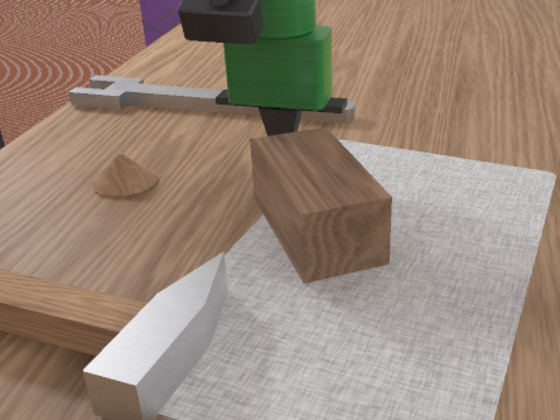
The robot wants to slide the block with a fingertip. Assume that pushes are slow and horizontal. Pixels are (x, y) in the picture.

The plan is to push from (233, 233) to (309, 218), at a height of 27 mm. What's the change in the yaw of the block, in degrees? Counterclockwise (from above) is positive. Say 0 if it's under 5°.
19

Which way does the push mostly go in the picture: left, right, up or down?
right
